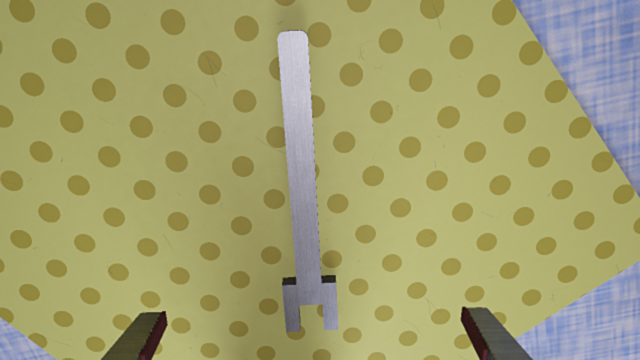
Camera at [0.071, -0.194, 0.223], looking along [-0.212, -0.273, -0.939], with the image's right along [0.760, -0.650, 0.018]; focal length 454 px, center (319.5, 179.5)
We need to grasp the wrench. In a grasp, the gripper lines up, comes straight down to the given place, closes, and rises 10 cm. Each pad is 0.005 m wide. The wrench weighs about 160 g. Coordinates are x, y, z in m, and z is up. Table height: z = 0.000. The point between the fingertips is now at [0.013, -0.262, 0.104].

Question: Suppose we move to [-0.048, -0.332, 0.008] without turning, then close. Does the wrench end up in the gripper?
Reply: No.

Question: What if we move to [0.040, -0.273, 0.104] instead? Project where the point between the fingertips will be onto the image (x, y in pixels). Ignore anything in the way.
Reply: [403, 290]

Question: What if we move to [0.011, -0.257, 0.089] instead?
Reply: [299, 282]

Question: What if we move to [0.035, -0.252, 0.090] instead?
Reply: [345, 233]

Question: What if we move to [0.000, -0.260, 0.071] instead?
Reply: [286, 279]

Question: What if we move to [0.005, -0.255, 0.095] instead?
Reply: [282, 300]

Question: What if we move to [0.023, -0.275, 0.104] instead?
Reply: [366, 325]
